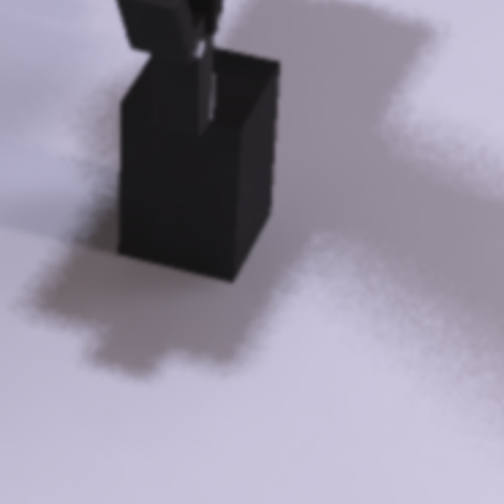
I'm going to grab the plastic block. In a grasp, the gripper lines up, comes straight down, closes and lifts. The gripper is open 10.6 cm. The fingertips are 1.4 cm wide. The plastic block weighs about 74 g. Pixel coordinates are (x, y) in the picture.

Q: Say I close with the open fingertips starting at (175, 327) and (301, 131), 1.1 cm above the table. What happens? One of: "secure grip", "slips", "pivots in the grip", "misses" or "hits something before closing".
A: secure grip
